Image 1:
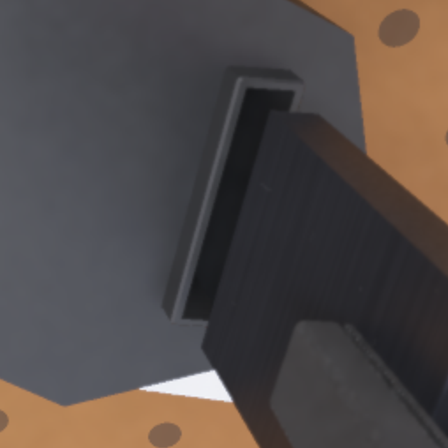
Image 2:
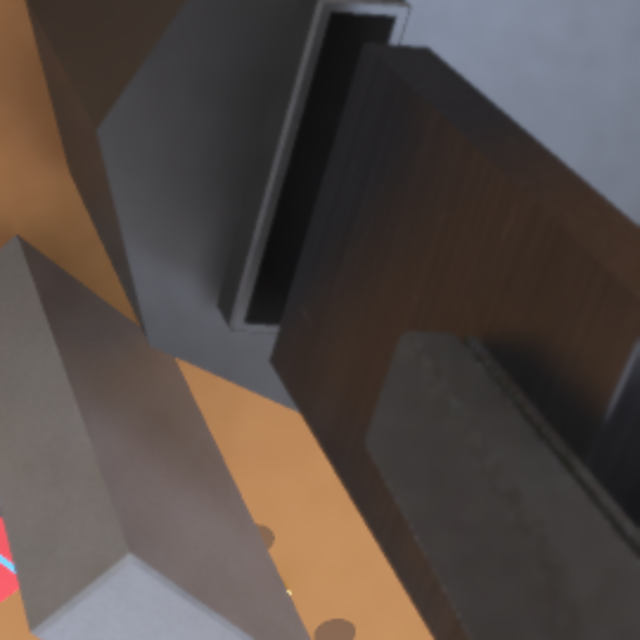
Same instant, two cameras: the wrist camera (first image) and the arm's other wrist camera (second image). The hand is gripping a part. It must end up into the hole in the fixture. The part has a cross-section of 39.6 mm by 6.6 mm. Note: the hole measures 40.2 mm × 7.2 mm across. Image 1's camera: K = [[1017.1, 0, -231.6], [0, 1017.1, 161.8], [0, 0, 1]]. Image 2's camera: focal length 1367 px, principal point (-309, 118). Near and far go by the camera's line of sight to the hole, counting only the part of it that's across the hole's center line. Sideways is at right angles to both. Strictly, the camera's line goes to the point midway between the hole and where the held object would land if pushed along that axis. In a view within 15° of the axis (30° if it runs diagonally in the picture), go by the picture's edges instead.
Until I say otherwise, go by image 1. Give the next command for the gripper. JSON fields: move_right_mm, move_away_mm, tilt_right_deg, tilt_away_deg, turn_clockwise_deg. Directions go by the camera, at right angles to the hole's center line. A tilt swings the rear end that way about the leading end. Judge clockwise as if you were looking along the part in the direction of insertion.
{"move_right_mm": 0.0, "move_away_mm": 0.0, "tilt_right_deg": 0, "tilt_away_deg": 0, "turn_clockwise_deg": 0}
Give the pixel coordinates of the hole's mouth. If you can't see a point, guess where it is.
(235, 211)
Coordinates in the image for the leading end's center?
(255, 236)
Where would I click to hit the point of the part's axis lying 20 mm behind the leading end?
(316, 313)
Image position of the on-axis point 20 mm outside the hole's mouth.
(291, 281)
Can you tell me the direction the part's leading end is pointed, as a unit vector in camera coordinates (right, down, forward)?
[0.04, -0.43, 0.90]
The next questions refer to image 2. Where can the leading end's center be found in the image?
(343, 212)
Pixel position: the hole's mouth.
(316, 178)
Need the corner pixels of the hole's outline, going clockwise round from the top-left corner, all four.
(330, 10), (397, 15), (303, 327), (243, 323)
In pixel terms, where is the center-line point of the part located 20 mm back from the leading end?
(427, 316)
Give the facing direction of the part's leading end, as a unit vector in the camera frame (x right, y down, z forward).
[0.03, -0.44, 0.90]
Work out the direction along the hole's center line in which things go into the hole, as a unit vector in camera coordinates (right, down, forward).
[0.03, -0.43, 0.90]
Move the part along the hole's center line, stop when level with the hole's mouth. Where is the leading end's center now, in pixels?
(316, 178)
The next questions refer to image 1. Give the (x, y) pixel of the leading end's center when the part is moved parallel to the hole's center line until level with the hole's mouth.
(235, 211)
